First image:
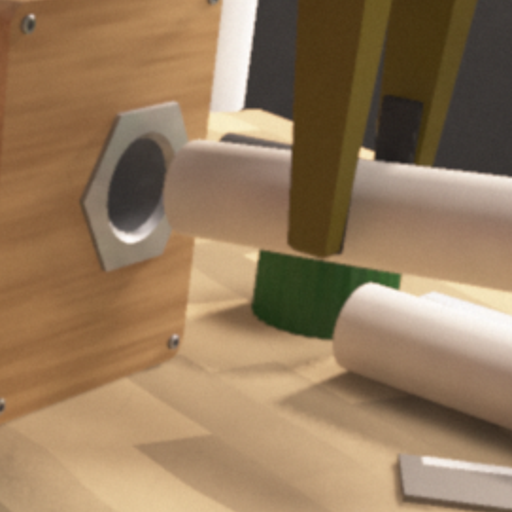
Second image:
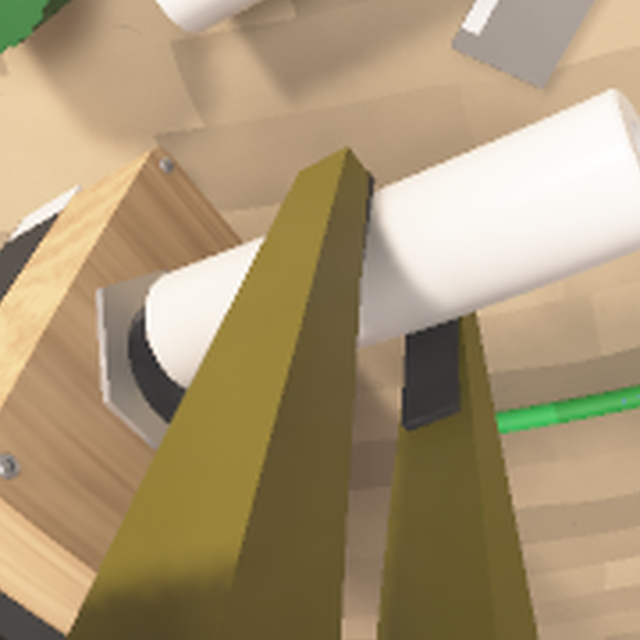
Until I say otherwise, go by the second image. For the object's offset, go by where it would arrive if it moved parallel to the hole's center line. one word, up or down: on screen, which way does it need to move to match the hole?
down
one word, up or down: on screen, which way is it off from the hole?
up
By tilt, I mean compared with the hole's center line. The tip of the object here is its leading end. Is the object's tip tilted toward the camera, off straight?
No.
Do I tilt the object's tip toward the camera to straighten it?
Yes.
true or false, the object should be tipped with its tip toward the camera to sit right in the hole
true
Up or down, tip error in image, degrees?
Up 4°
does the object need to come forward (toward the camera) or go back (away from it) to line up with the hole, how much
back, 4.7 mm
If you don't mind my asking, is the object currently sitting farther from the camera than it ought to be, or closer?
closer
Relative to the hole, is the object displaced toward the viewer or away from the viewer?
Toward the viewer
